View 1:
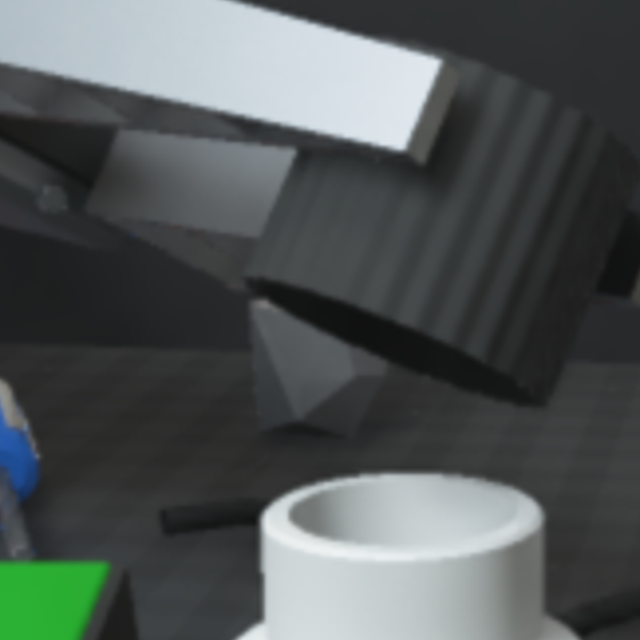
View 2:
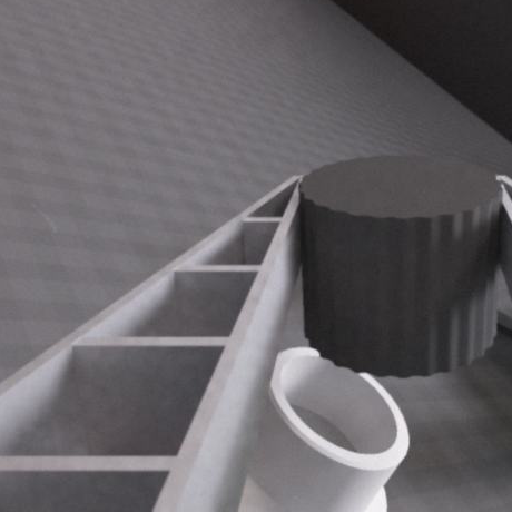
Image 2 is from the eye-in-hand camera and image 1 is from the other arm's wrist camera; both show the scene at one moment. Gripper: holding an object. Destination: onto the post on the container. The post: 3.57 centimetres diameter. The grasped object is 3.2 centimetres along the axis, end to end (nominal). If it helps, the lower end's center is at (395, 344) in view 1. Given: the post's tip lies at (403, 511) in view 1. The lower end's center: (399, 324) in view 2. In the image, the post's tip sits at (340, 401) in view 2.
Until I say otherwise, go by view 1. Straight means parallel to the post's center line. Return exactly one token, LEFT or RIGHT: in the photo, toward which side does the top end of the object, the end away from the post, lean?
RIGHT
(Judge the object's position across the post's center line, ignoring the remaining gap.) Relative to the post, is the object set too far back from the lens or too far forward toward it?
Too far forward toward the lens, 2.2 mm.
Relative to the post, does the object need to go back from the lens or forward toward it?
Back from the lens, 2.2 mm.
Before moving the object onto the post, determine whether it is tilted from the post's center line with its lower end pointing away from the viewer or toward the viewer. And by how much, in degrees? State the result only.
20 degrees toward
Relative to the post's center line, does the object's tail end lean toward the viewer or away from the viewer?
away
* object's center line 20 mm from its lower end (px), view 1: (456, 198)
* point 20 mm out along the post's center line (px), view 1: (401, 358)
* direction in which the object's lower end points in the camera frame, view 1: [-0.37, 0.92, -0.12]
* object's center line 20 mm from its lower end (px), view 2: (400, 237)
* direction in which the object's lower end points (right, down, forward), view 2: [0.00, 0.95, 0.30]
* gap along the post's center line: 22.2 mm
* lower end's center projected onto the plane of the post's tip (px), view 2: (348, 402)
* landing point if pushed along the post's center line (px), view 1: (398, 516)
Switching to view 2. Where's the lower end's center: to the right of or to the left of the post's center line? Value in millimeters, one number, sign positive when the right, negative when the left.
1.4
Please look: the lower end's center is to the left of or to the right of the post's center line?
right
